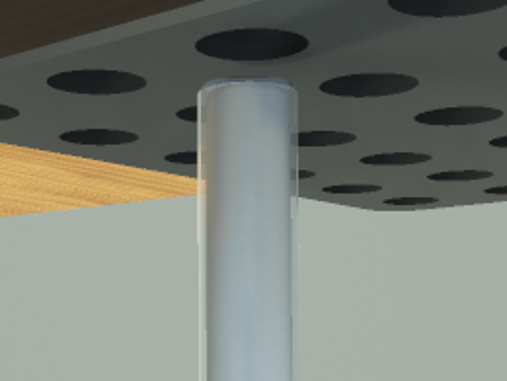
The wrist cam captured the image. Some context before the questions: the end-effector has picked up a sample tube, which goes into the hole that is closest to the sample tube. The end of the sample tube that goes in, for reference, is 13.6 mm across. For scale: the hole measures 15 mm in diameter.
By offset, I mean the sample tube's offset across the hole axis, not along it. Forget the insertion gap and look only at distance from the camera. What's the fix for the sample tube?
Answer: Move it toward the camera.

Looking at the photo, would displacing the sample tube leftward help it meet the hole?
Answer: No
